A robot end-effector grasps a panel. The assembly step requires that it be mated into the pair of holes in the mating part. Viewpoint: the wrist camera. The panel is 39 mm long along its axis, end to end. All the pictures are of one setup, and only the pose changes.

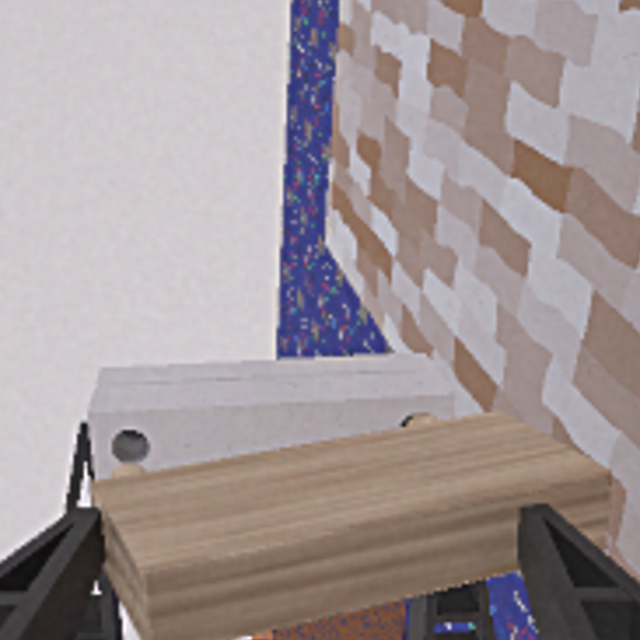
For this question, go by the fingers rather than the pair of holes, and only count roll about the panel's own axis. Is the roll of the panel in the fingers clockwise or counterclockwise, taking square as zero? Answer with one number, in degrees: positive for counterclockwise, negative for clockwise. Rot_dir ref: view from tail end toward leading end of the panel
0.4
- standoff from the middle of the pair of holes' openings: 13.0 mm

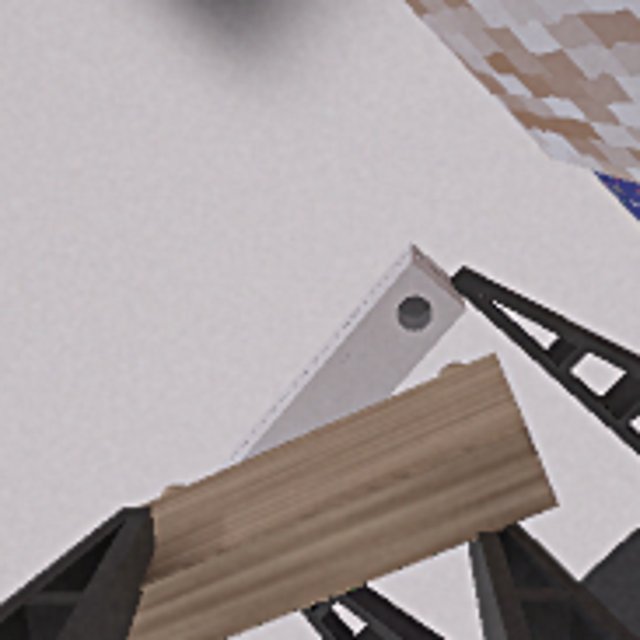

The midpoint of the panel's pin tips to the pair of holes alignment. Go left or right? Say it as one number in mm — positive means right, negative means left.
1.0

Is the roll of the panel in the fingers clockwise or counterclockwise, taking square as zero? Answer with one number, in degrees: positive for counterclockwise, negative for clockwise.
24.1

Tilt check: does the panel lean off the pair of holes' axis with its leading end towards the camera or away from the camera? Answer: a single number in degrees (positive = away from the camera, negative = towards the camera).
-2.7
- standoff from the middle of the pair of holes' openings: 23.1 mm

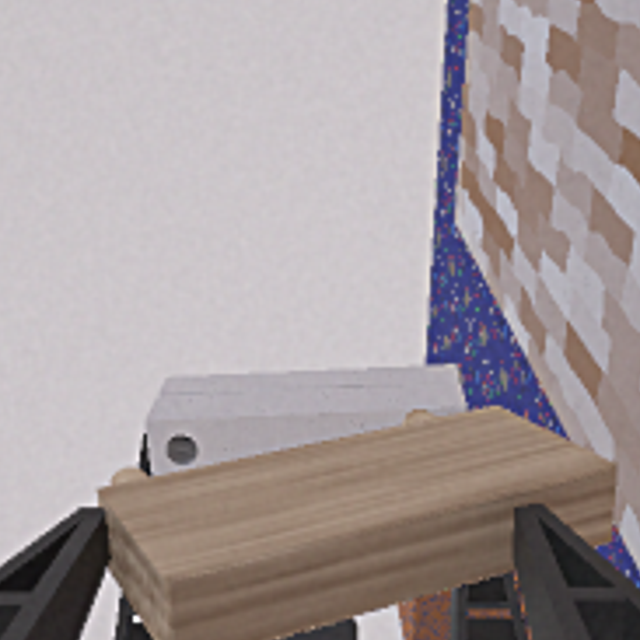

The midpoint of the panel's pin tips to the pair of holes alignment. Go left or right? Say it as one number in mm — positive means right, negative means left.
4.1

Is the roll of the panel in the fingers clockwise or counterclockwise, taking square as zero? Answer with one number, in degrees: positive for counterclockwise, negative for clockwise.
0.5

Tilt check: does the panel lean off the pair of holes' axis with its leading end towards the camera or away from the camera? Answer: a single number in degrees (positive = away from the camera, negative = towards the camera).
7.0
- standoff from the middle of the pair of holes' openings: 33.3 mm

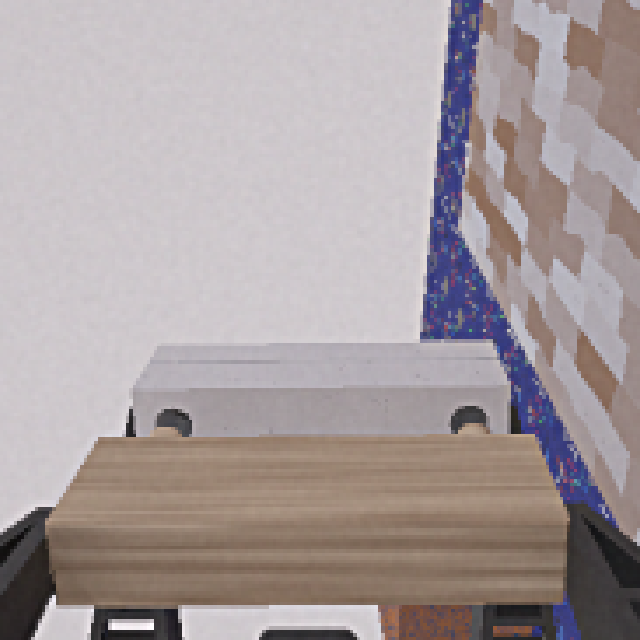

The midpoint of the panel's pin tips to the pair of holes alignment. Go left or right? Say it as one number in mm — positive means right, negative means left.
0.0

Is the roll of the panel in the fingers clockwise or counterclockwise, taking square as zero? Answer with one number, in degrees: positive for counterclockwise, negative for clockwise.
0.0

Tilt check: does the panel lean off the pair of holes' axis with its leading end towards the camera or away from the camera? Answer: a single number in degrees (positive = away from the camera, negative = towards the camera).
0.0
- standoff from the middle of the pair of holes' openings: 6.3 mm

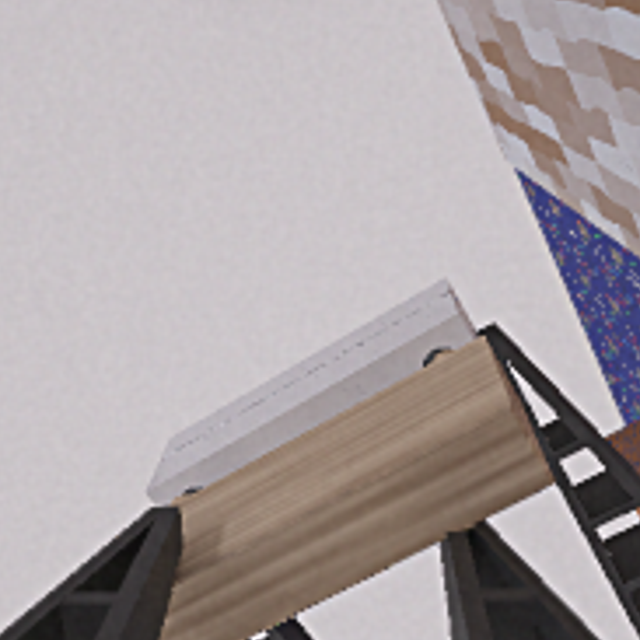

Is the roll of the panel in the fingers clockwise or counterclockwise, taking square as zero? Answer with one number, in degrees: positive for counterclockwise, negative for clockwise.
29.5

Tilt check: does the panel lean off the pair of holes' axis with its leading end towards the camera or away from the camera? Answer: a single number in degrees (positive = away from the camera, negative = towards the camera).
-0.1
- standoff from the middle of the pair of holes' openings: 9.0 mm

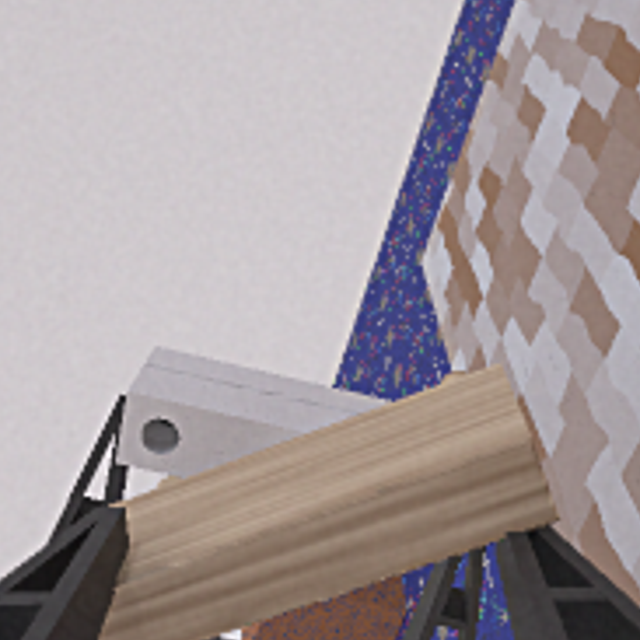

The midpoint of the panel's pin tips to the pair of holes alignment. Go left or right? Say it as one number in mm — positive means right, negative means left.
-0.6

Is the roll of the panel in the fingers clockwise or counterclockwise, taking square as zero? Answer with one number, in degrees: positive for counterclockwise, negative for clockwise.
20.7

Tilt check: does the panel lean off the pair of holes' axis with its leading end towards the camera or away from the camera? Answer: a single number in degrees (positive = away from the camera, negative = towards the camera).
0.0
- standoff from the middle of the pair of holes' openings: 4.3 mm
